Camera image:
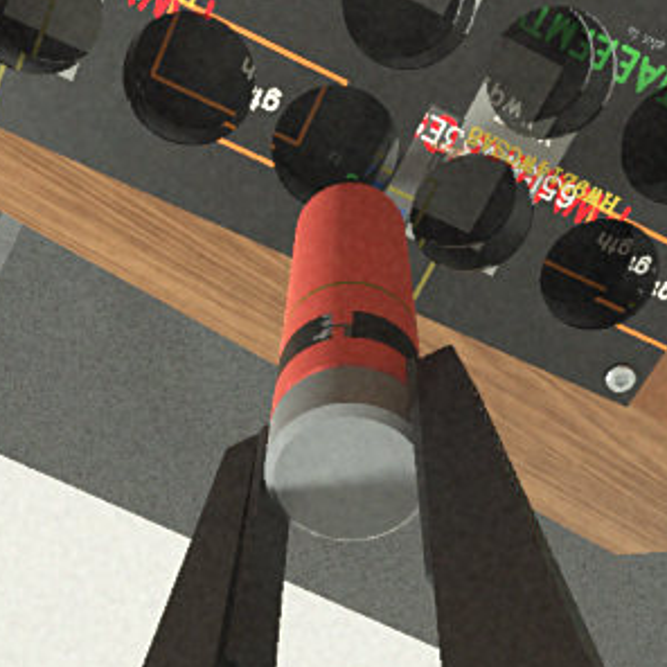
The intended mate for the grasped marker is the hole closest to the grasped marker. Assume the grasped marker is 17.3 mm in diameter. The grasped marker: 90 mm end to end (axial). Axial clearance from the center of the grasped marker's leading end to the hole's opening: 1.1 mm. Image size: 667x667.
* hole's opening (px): [335, 149]
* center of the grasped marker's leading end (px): [351, 178]
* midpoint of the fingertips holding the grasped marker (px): [348, 412]
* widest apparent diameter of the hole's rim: 128 px
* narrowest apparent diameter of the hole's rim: 125 px
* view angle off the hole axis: 14°
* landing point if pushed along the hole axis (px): [351, 177]
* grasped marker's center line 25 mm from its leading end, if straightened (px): [361, 220]
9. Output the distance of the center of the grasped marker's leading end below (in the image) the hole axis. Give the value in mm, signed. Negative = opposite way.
+5.1
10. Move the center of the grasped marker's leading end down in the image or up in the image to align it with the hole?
up
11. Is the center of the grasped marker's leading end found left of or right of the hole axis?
right
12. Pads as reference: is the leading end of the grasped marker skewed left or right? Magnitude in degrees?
0°
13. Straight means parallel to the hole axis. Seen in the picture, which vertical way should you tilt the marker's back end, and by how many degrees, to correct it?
Up, 4°
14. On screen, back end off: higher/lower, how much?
Lower, 4°
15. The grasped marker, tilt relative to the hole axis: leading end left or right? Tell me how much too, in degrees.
4° right
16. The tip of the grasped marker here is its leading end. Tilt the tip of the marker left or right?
Left
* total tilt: 6°
